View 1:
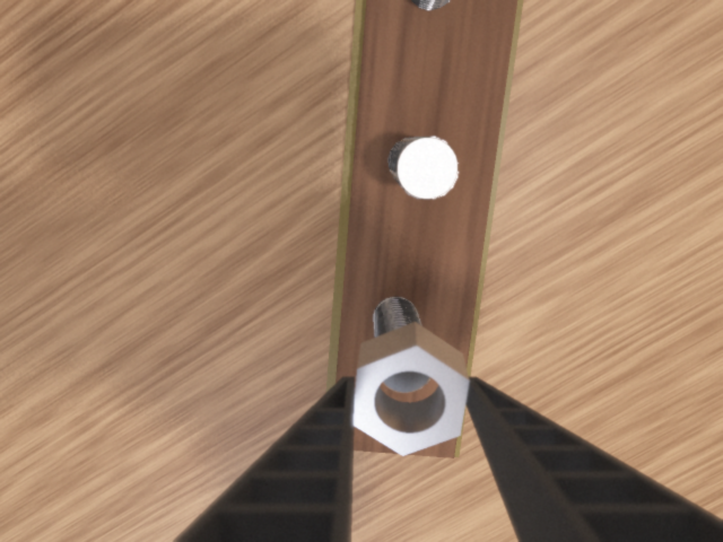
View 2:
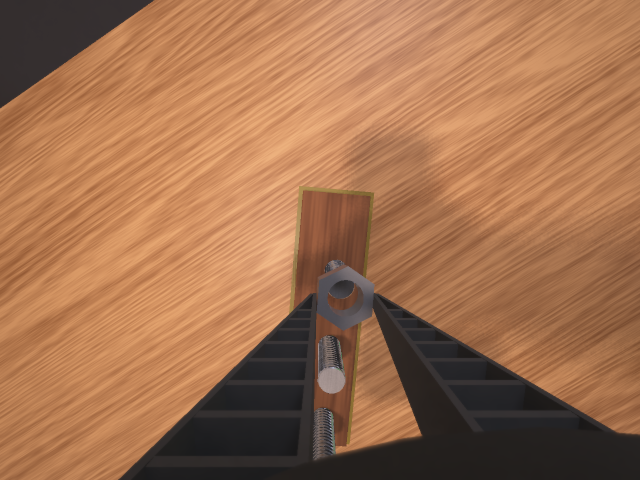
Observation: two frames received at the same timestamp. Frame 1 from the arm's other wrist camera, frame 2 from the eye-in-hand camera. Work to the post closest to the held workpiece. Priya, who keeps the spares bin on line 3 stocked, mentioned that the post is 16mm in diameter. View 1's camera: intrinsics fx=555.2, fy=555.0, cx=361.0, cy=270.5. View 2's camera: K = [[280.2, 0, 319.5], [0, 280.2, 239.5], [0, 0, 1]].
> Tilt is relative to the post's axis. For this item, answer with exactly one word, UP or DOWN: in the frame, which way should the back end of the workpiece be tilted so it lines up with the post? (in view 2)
DOWN
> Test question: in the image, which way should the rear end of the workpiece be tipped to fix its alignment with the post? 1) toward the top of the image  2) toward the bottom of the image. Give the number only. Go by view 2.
2
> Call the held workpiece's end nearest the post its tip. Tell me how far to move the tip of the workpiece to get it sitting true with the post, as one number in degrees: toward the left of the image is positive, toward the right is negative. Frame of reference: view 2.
-4°
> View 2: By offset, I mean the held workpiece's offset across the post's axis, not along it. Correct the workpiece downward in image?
No
